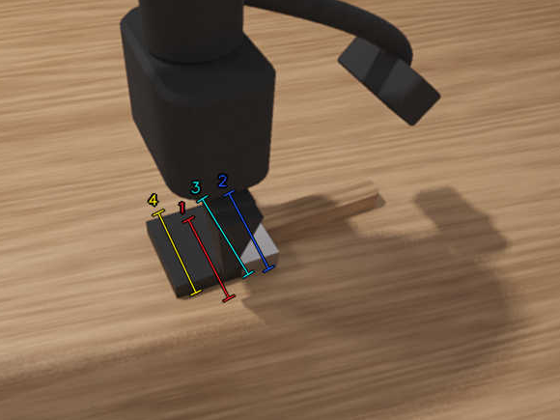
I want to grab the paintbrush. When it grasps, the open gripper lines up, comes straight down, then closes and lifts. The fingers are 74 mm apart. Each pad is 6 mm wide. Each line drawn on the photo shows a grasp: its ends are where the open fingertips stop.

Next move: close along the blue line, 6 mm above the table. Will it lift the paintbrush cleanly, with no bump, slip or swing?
Yes.
